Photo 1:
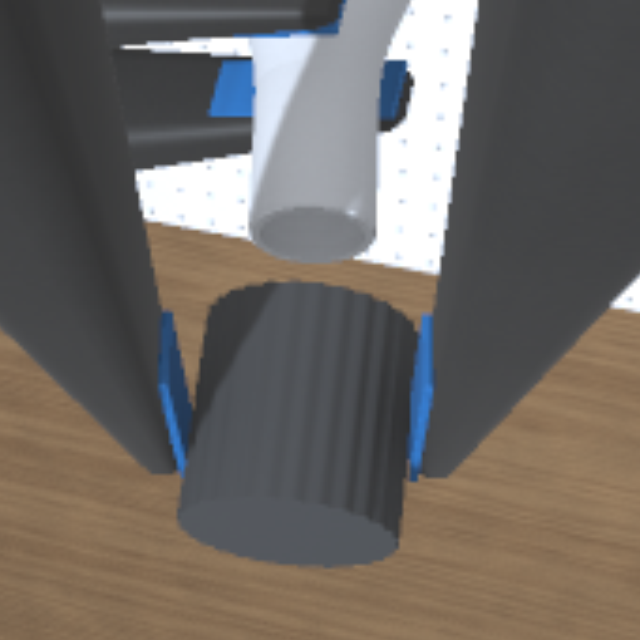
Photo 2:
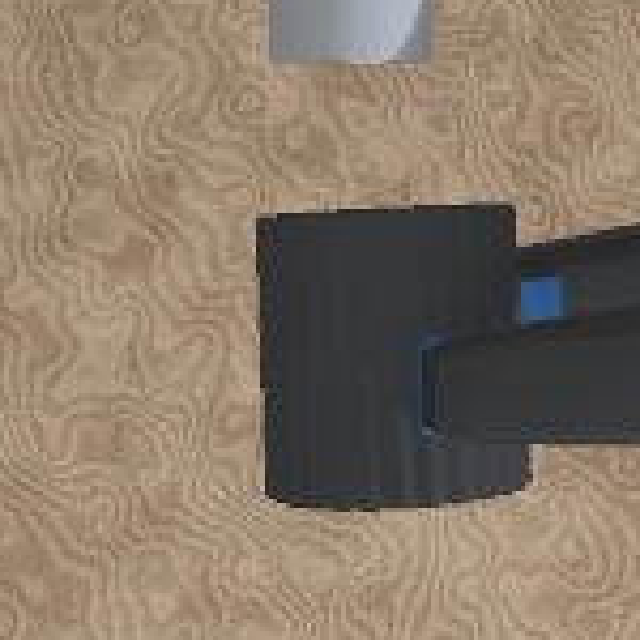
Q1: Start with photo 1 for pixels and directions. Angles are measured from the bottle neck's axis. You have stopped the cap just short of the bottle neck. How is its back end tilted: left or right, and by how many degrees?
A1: Left, 4.6°
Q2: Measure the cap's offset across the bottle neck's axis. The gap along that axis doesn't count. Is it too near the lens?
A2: Yes
